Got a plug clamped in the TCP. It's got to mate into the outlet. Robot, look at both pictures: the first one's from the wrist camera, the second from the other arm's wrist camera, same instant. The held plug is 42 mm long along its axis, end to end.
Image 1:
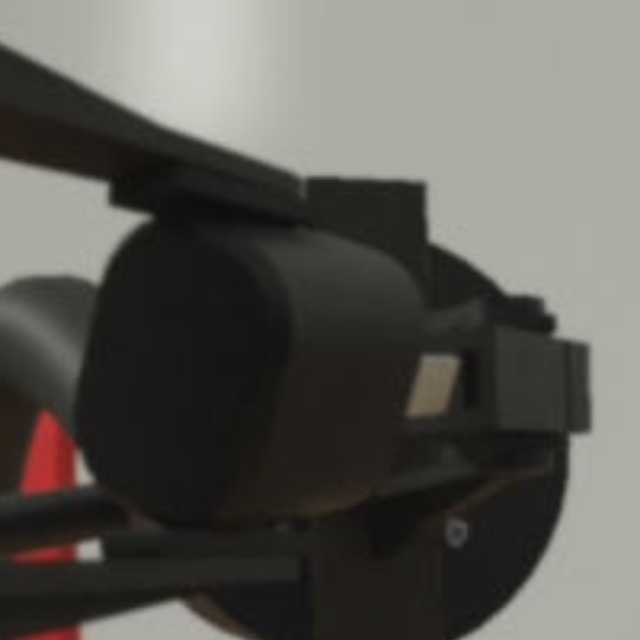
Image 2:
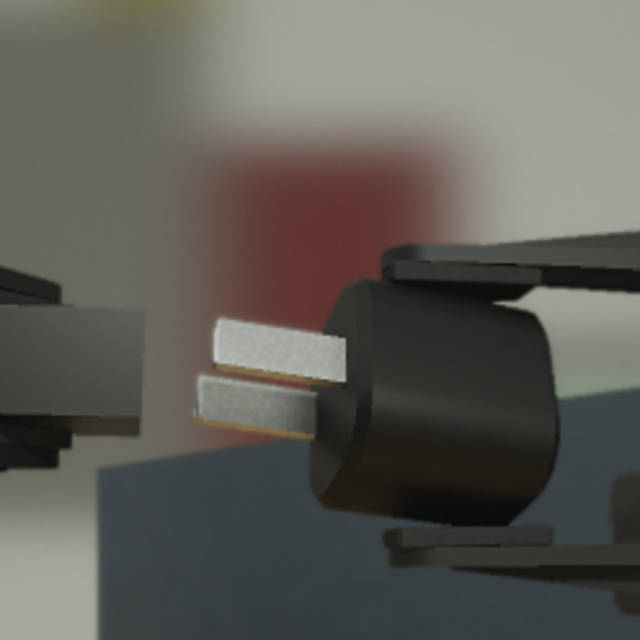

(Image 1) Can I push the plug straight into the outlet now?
No. Tilt the plug's rear end 4° toward the top of the picture and 5° away from the viewer, pivoting on its leading end. Turn it 23° anticlockwise, as seen from its rear end. Move the plug 2 mm toward the bottom of the picture and 2 mm away from the viewer. Then guide it straight in.
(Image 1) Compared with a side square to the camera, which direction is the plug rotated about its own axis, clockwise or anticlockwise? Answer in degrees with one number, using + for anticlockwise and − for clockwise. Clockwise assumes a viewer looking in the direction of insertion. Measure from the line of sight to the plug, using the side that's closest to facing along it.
-20
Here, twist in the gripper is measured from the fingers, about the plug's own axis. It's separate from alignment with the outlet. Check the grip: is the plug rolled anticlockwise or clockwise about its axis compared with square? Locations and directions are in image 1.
Clockwise
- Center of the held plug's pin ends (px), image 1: (402, 366)
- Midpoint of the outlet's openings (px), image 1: (426, 382)
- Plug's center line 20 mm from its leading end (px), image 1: (303, 369)
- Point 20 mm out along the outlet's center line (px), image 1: (322, 371)
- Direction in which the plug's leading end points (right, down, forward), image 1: [0.40, -0.12, 0.91]
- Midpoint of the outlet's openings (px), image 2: (142, 377)
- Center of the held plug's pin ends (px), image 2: (204, 372)
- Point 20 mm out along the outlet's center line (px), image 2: (308, 384)
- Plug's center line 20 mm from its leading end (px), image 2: (362, 396)
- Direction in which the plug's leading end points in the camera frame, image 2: [-0.97, -0.12, -0.21]
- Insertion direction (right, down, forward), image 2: [-0.99, -0.03, -0.14]
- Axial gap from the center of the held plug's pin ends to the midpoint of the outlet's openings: 7 mm
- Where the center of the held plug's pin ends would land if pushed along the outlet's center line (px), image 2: (142, 370)
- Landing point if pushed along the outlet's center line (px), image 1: (438, 371)
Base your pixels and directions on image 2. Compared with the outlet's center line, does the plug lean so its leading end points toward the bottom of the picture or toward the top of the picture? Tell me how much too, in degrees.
6° up
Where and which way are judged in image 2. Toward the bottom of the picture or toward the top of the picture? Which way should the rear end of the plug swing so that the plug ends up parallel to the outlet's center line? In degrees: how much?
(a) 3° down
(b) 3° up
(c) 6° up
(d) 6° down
c
